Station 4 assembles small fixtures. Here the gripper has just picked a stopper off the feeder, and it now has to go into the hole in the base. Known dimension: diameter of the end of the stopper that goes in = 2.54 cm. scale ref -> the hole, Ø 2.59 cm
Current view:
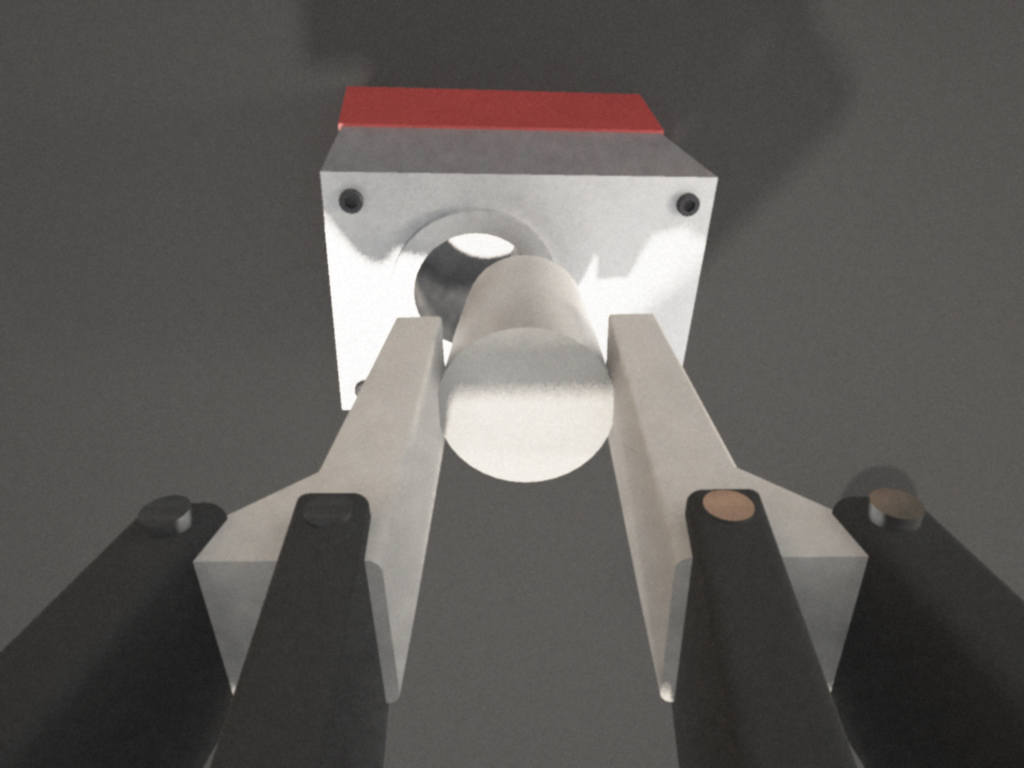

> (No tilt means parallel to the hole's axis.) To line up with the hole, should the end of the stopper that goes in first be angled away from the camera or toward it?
toward
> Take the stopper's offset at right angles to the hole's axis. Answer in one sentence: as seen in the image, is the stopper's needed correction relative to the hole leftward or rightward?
Its needed correction is leftward.
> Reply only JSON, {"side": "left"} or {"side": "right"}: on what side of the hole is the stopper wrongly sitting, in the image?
{"side": "right"}
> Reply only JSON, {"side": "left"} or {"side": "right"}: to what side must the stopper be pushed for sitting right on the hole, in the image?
{"side": "left"}
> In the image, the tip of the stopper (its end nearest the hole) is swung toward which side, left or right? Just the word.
right
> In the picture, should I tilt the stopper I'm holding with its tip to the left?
Yes
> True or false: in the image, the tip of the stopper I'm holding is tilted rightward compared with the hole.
True
